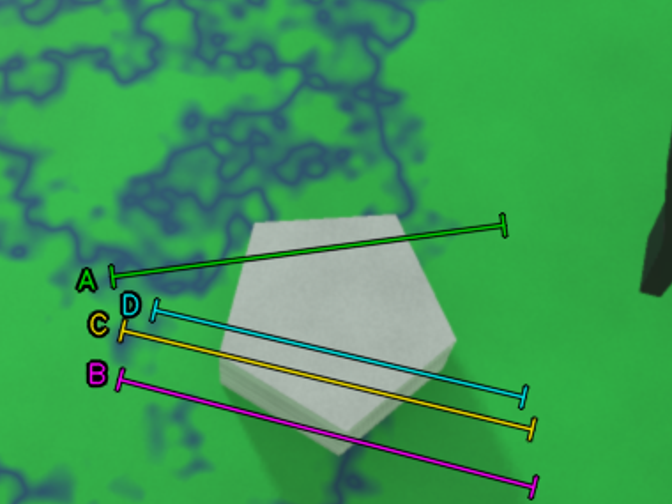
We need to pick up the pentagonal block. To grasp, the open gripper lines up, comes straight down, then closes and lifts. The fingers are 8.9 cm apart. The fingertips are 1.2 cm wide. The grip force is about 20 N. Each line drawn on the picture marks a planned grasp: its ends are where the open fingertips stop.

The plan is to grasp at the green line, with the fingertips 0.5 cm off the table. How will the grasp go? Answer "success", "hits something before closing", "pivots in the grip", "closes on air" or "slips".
success
